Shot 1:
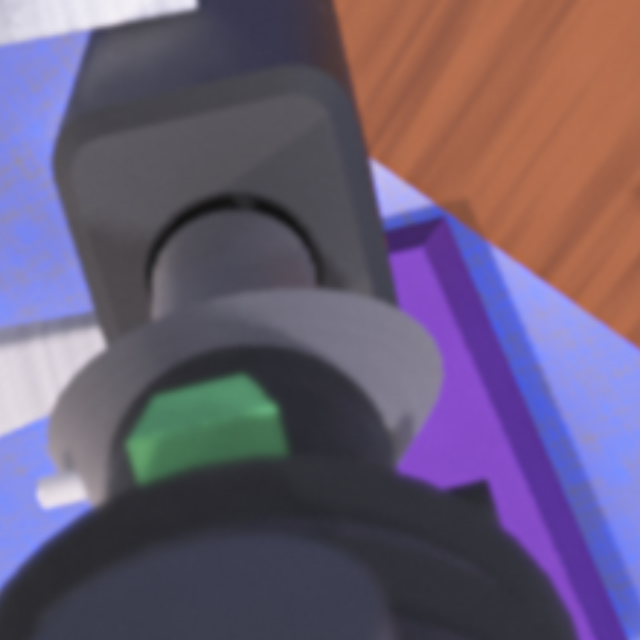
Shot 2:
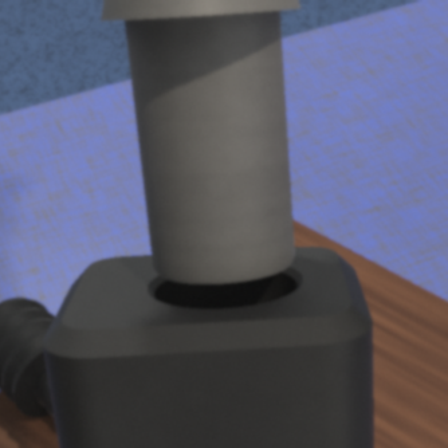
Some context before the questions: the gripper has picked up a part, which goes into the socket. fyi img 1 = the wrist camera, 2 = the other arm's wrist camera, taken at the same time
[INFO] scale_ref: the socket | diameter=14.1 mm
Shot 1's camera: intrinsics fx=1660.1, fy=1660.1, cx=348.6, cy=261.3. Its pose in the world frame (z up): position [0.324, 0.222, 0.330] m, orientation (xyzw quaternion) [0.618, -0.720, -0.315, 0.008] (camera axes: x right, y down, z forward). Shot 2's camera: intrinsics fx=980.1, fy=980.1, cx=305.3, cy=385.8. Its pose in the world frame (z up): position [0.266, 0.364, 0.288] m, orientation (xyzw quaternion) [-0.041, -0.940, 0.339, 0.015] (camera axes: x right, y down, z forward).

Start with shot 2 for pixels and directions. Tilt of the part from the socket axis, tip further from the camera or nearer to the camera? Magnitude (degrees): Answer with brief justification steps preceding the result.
If it were straight, the part would be seen about 73° from end-on
It's seen about 76° from end-on
Its back end leans 76 - 73 = 3° further from the camera, so its tip points nearer to the camera
Final answer: 3° nearer

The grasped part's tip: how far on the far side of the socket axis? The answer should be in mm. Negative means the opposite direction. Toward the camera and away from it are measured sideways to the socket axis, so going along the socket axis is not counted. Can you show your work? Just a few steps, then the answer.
Shot 2: tip at [224, 265], socket at [225, 282]
Shot 1: tip at [234, 283], socket at [235, 274]
Let g be the gap along the axis, d the offset away from shot 2's camera, and s the offset to the right in shot 2
s ≈ 0.1 mm
In shot 2 it looks 1.7 mm out along the axis: 0.95 g + 0.31 d = 1.7
In shot 1 it looks -0.1 mm across the axis (right is positive): 0.95 d + 0.3 s = -0.1
Solving: g = 1.8 mm, d = -0.1 mm
Final answer: -0.1
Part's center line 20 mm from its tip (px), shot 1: [243, 389]
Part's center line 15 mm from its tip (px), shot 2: [210, 106]
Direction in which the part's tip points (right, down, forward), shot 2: [0.06, 0.93, 0.37]
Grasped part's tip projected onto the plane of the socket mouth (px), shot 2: [226, 282]
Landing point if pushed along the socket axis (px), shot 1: [234, 275]

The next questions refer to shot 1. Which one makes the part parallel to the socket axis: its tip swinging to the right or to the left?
Right

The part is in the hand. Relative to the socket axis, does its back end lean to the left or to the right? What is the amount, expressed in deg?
2° right
